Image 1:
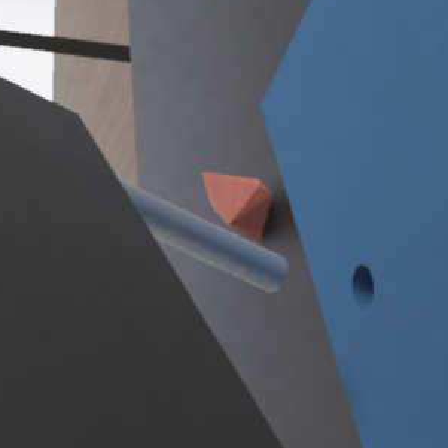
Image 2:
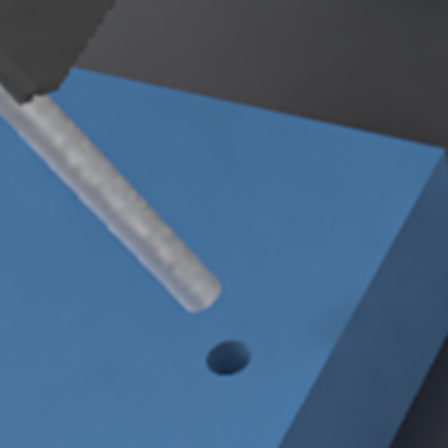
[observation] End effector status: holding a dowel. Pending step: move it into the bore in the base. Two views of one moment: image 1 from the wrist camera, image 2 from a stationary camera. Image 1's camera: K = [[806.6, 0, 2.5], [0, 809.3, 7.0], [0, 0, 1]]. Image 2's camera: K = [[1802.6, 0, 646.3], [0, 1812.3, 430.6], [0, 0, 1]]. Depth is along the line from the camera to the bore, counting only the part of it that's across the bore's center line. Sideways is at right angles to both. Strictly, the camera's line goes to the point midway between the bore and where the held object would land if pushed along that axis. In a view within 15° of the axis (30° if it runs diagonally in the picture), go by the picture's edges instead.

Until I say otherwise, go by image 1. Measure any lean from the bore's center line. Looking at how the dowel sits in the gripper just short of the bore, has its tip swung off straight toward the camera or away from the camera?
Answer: Its tip has swung 13° away from the camera.

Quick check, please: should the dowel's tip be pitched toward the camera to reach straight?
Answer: Yes

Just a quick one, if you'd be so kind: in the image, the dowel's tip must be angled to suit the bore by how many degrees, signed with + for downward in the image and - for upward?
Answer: -16°

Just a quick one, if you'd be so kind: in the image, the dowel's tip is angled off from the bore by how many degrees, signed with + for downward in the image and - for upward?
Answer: +16°

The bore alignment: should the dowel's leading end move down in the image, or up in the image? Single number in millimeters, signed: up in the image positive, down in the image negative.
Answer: -0.3
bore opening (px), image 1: [362, 286]
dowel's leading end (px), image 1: [275, 274]
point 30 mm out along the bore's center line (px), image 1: [113, 258]
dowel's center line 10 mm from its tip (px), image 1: [204, 240]
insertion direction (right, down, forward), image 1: [0.99, 0.13, 0.06]
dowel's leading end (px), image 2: [202, 295]
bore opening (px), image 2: [228, 357]
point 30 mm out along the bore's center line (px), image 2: [155, 160]
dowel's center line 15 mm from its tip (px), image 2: [114, 200]
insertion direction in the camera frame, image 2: [0.05, 0.59, 0.80]
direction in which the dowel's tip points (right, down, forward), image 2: [0.40, 0.56, 0.73]
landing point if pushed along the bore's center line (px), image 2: [226, 359]
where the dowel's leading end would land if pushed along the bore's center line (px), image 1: [362, 284]
